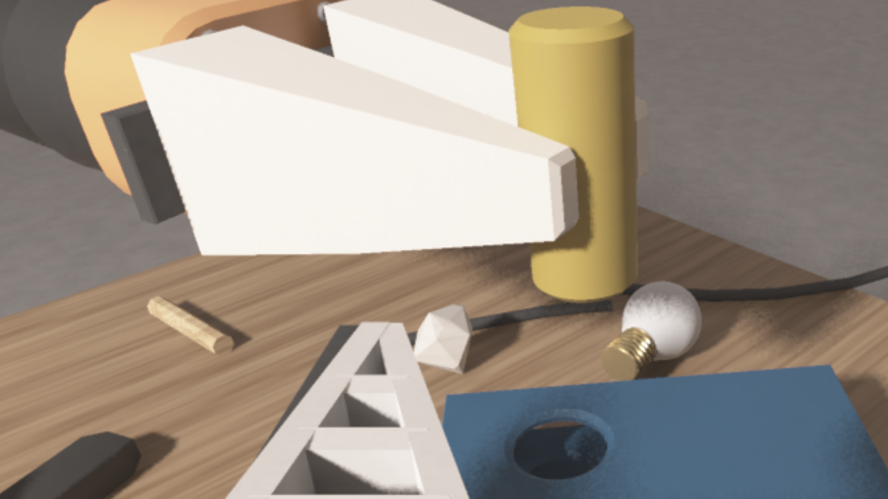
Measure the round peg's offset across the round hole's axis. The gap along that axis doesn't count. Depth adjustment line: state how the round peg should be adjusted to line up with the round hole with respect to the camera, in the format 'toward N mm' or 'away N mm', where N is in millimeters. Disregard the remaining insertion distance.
toward 5 mm
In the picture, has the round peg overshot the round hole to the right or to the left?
It has overshot to the right.
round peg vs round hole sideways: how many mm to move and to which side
9 mm, left
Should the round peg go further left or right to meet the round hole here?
left
